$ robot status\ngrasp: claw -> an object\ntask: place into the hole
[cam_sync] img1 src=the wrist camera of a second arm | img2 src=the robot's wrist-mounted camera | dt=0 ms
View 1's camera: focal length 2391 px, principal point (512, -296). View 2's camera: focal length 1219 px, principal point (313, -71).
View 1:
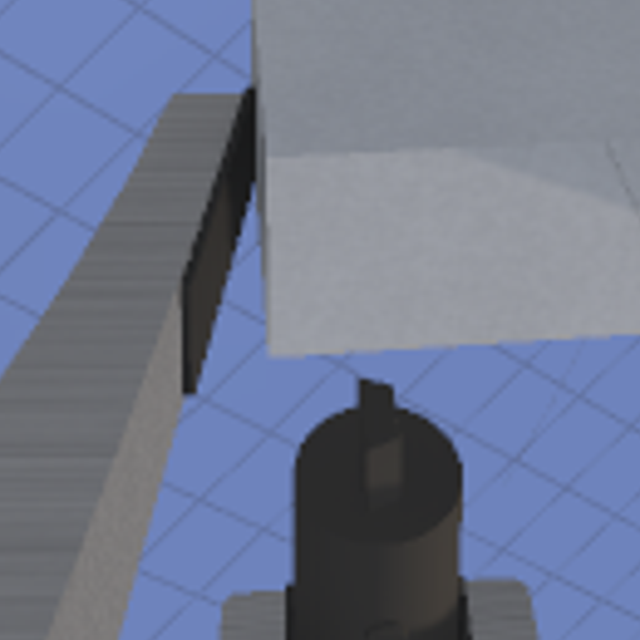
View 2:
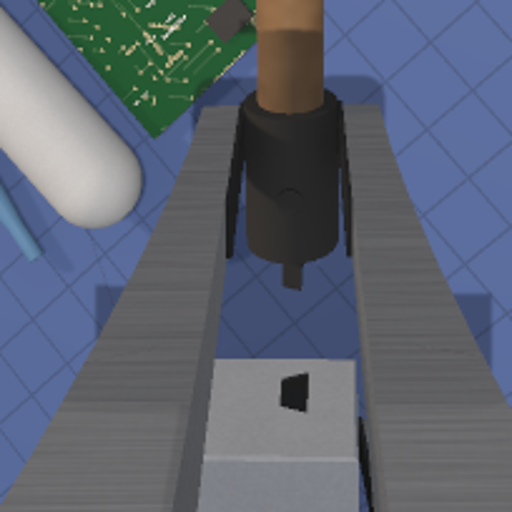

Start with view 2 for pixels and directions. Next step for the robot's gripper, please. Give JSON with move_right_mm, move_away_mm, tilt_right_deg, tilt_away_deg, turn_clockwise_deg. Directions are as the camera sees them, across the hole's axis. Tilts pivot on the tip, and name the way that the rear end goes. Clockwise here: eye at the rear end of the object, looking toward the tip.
{"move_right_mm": 0.0, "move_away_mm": 0.2, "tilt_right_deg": 0, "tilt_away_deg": 0, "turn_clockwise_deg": 0}
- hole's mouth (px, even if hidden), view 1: (382, 213)
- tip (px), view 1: (379, 412)
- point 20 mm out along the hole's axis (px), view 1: (378, 433)
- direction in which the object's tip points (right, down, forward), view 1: [0.04, -0.91, -0.41]
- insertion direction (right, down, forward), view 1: [0.04, -0.91, -0.41]
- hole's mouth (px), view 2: (294, 391)
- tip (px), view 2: (293, 277)
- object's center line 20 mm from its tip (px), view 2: (291, 141)
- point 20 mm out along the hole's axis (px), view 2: (292, 261)
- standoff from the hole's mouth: 18 mm
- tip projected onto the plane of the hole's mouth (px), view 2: (294, 392)
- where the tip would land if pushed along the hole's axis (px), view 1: (382, 215)
